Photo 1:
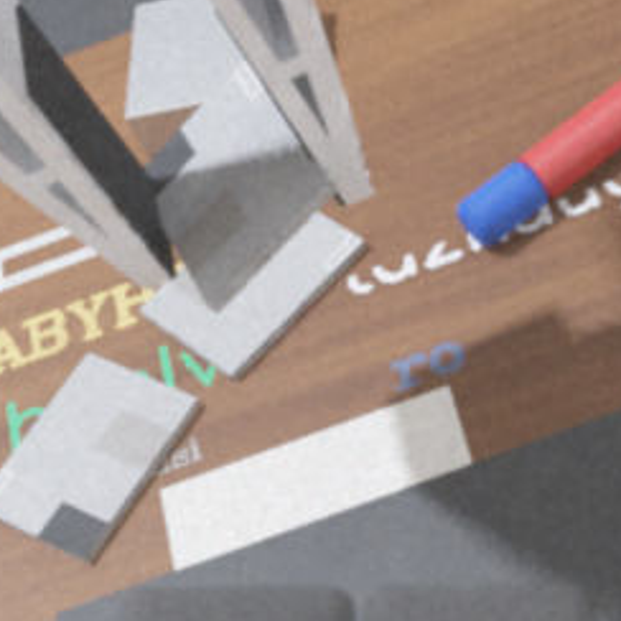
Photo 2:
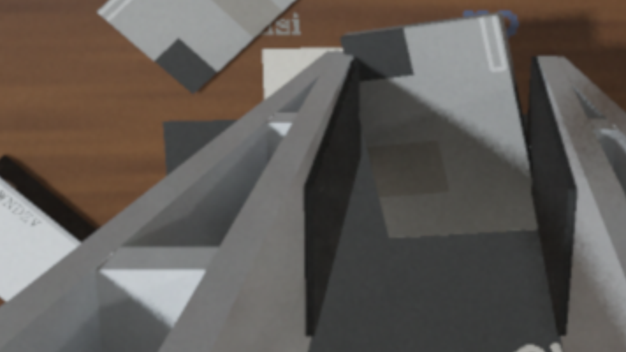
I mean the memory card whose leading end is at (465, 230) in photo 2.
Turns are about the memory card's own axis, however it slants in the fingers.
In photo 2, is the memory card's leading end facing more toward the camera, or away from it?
Away
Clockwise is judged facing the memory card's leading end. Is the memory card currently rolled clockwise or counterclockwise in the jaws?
Counterclockwise
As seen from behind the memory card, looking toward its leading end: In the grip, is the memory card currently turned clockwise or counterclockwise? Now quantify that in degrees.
18.1° clockwise
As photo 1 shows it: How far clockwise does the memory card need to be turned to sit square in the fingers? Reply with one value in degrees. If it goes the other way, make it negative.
18.1
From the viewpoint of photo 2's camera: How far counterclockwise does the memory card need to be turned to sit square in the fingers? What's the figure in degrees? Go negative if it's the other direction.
18.1
